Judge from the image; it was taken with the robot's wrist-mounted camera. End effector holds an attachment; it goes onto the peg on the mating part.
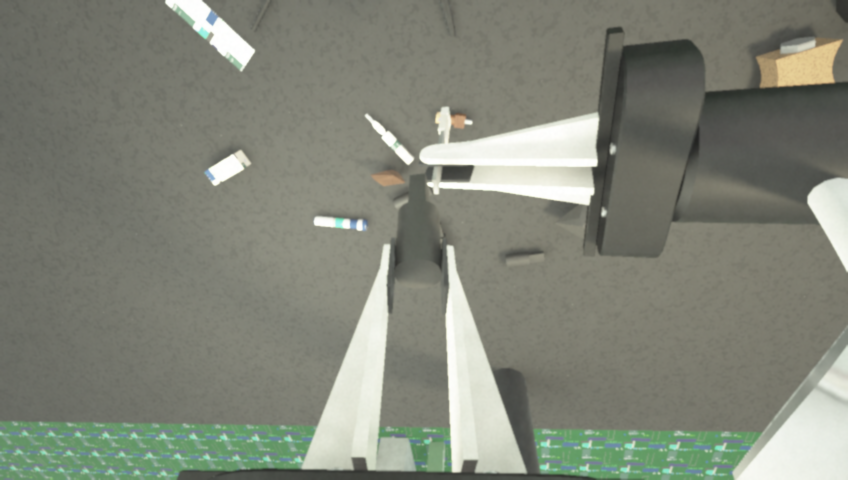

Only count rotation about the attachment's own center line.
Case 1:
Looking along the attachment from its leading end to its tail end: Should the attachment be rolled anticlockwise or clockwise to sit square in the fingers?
anticlockwise
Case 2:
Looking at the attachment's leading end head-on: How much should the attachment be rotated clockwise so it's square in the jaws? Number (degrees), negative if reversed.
-10
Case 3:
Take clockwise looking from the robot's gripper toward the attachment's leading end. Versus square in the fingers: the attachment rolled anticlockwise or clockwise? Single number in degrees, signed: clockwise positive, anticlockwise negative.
-10
